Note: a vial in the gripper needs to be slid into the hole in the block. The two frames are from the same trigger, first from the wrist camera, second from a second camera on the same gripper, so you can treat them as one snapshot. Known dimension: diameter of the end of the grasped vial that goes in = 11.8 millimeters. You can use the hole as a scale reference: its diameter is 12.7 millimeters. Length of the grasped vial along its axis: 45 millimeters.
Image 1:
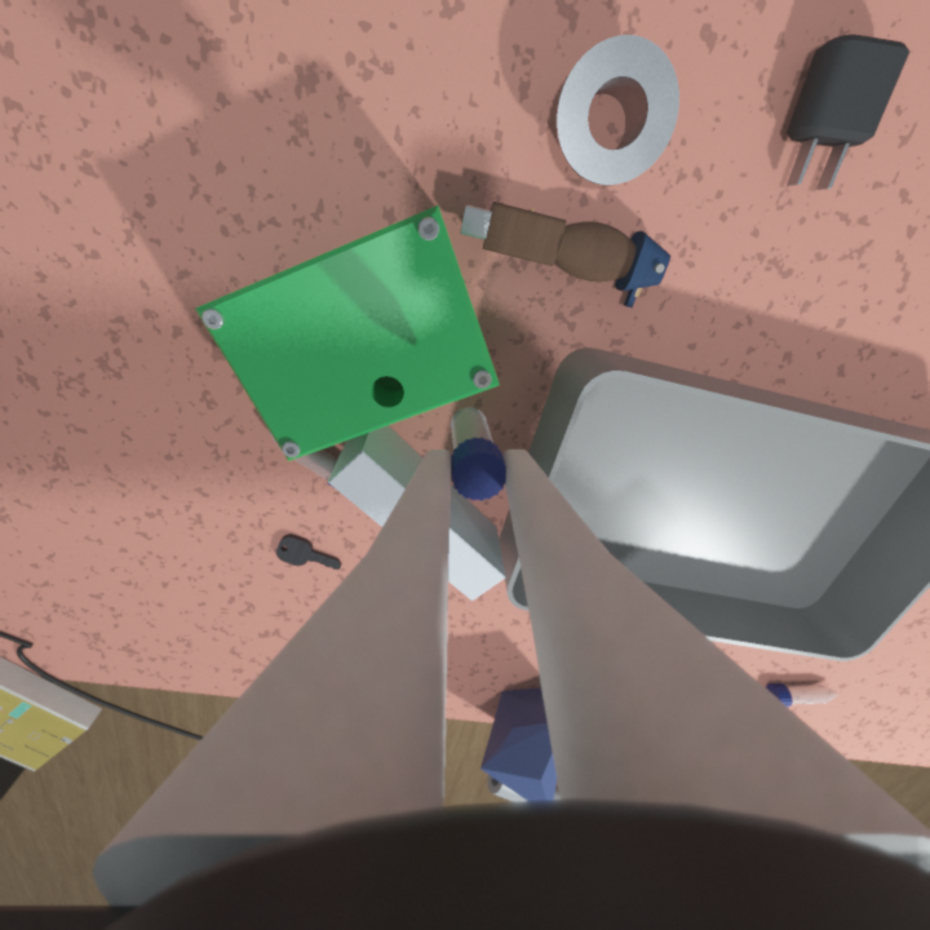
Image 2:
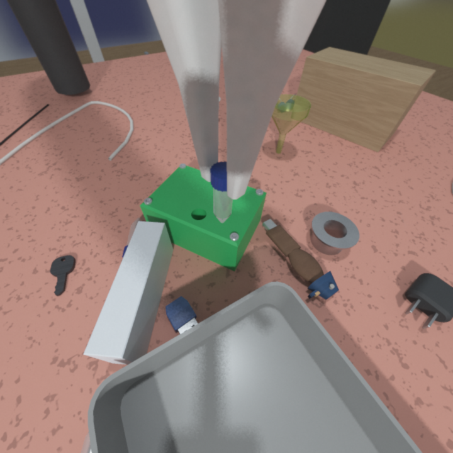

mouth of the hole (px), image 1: [387, 392]
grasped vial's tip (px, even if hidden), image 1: [466, 412]
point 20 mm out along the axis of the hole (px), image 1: [381, 410]
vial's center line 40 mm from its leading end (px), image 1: [477, 467]
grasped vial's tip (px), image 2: [222, 221]
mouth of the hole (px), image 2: [198, 214]
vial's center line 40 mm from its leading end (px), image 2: [223, 177]
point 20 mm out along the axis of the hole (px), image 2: [196, 197]
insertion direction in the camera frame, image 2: [-0.01, 0.63, 0.78]
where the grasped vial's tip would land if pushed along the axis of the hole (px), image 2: [221, 236]
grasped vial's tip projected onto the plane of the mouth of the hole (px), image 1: [464, 394]
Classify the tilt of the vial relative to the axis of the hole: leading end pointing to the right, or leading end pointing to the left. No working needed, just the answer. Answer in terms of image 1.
left
